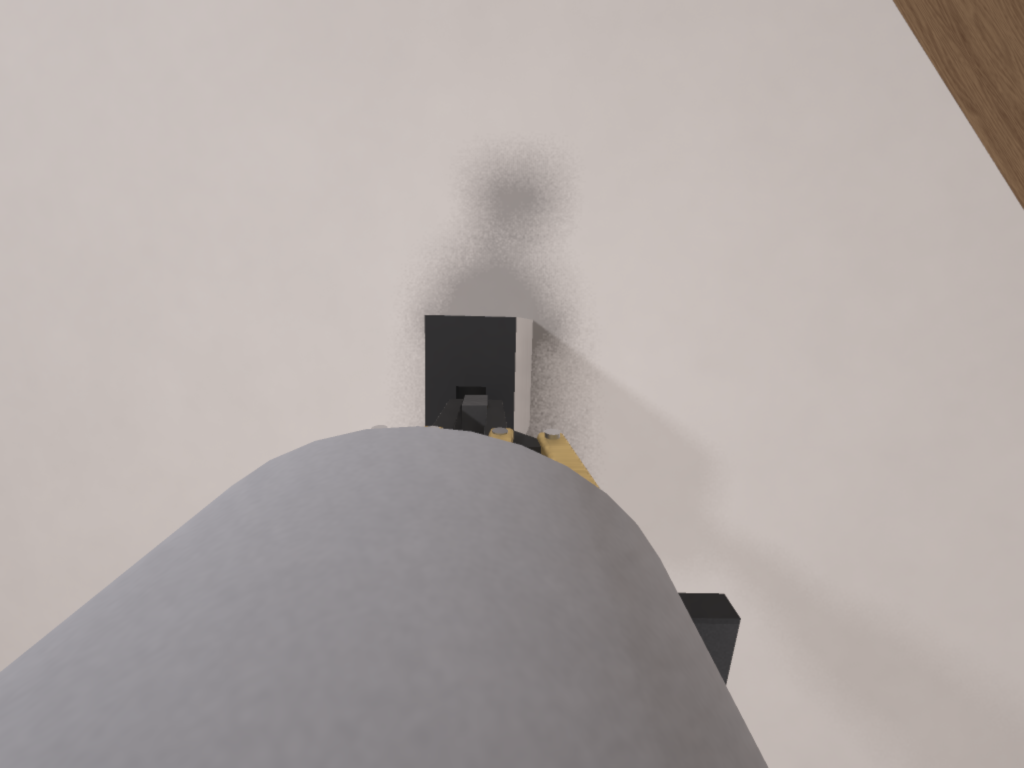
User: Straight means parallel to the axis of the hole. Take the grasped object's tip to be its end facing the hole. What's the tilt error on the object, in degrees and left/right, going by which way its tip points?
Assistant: 2° left

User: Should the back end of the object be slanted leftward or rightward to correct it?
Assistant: It should be slanted leftward.

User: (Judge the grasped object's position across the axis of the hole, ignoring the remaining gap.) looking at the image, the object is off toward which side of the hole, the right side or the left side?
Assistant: the right side
